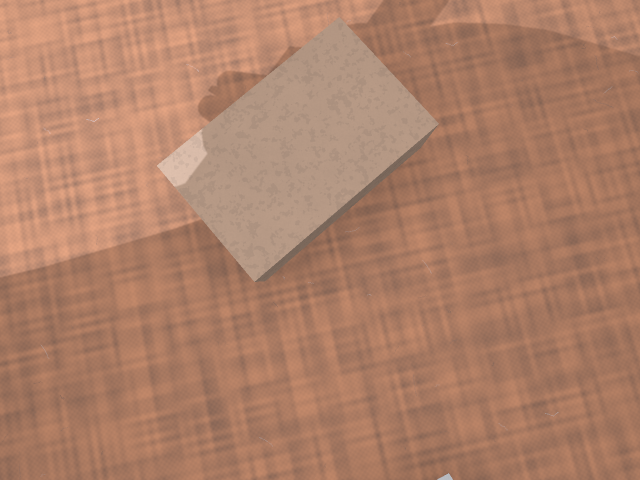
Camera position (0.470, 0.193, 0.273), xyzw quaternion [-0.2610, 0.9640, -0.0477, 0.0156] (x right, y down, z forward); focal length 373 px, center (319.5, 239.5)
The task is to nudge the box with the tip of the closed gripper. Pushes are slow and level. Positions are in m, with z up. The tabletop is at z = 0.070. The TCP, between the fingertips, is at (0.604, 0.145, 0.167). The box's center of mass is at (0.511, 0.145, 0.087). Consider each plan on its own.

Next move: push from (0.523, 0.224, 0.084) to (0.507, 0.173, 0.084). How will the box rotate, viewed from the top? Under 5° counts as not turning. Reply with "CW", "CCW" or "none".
CCW

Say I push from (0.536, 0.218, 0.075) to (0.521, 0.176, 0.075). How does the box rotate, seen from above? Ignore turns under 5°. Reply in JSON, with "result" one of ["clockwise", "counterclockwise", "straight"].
{"result": "straight"}

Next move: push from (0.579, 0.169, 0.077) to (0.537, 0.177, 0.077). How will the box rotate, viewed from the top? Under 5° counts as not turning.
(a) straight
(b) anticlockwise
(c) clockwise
b

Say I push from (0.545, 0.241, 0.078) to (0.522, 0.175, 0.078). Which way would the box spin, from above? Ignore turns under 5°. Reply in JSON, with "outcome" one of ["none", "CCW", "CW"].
{"outcome": "none"}
